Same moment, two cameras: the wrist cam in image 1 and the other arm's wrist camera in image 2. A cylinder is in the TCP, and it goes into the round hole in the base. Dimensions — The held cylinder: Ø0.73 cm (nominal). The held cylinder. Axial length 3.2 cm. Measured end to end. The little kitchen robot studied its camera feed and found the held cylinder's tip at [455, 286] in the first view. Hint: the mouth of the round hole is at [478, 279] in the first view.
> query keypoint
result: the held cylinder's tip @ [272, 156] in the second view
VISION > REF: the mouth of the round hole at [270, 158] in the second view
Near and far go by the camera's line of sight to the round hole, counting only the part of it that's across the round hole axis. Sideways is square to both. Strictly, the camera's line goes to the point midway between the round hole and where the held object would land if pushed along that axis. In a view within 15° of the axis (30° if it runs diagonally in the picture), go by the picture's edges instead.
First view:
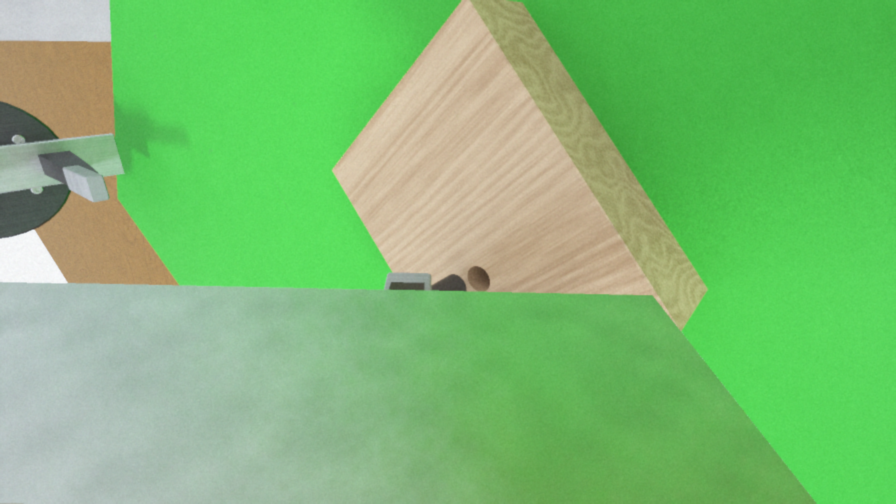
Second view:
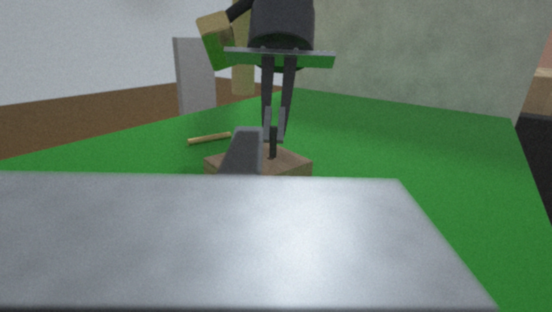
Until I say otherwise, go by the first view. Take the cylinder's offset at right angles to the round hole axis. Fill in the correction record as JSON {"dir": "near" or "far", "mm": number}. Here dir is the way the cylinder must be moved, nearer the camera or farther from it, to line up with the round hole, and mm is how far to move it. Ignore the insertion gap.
{"dir": "near", "mm": 5.1}
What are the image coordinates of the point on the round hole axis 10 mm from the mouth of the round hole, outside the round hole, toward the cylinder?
[455, 292]
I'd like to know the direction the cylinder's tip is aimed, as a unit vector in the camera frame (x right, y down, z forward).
[0.59, -0.32, 0.74]
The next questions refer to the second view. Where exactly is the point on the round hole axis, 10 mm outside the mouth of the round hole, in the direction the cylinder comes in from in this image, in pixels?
[270, 149]
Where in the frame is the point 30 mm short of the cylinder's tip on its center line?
[273, 127]
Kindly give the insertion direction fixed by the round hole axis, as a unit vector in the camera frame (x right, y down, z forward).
[-0.03, 0.92, 0.39]
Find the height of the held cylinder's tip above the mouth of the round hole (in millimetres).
3.9 mm
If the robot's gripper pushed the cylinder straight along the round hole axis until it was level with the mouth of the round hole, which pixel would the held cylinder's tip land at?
[272, 160]
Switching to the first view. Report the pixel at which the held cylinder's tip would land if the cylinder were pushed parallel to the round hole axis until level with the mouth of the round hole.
[464, 281]
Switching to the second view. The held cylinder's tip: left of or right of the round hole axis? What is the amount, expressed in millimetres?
right, 2.2 mm
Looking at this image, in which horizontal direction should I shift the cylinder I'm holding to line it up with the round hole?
To the left.
